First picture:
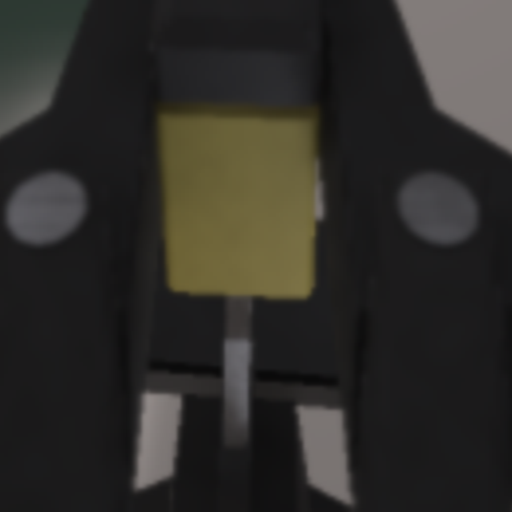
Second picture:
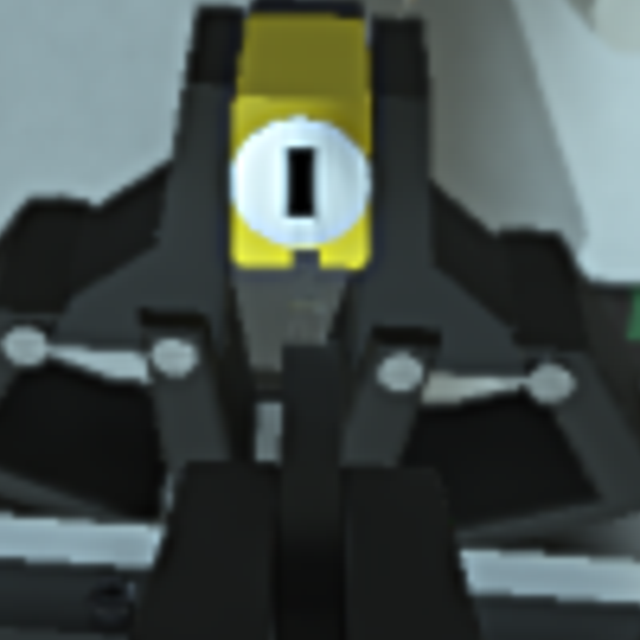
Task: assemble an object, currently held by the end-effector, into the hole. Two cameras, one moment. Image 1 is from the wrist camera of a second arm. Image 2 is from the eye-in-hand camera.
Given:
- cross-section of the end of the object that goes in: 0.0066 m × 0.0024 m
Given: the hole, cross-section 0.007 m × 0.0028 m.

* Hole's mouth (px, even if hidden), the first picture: (243, 195)
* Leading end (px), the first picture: (239, 286)
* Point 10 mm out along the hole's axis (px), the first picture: (244, 259)
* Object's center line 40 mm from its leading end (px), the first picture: (235, 498)
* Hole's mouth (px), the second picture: (300, 183)
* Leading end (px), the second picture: (304, 259)
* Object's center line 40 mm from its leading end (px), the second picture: (308, 631)
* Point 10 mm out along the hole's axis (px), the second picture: (298, 233)
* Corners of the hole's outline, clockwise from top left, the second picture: (285, 147), (317, 148), (315, 219), (284, 218)
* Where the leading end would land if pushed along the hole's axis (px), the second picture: (307, 172)
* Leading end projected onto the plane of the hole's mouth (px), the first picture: (237, 183)
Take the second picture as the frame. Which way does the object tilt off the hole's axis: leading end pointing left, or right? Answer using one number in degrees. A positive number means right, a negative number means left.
-1.2
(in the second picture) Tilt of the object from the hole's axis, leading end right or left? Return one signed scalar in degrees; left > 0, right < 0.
1.2
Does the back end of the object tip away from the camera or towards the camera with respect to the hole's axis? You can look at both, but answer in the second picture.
Away
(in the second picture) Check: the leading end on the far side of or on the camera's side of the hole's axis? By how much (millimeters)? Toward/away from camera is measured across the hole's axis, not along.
Camera's side, 1.1 mm
